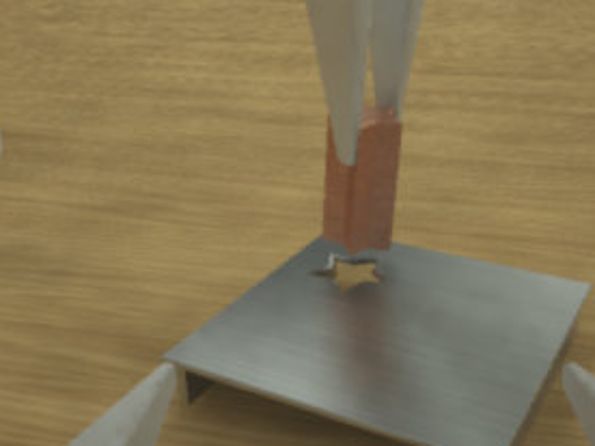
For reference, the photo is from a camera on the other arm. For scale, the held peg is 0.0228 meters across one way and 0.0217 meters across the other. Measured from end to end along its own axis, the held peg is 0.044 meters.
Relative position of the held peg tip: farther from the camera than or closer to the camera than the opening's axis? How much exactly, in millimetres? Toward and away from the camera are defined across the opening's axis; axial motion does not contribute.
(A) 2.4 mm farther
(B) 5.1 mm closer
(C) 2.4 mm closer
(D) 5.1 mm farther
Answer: D
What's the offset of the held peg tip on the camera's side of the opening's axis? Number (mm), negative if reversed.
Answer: -5.1
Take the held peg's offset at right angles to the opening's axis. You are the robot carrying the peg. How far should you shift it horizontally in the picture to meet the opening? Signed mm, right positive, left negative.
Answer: -2.5 mm
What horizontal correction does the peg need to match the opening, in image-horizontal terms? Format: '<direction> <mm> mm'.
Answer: left 2.5 mm
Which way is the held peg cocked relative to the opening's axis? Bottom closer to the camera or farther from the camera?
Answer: Farther
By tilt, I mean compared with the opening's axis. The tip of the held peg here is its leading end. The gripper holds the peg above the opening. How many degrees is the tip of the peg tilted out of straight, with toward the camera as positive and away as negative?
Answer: -4.4°
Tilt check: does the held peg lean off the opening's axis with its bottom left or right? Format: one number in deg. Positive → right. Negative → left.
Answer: -3.7
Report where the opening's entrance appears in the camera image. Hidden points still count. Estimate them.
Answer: x=350, y=270
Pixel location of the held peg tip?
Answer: x=358, y=240
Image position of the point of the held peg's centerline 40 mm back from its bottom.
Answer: x=366, y=126
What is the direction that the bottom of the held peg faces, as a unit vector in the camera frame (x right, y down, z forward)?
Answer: [-0.05, 0.87, 0.49]
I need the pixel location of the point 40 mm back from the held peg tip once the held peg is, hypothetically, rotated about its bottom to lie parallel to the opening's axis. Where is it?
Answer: x=358, y=122
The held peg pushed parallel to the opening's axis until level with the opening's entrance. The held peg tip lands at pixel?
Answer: x=358, y=263
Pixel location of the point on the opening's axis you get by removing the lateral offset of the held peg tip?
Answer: x=350, y=246
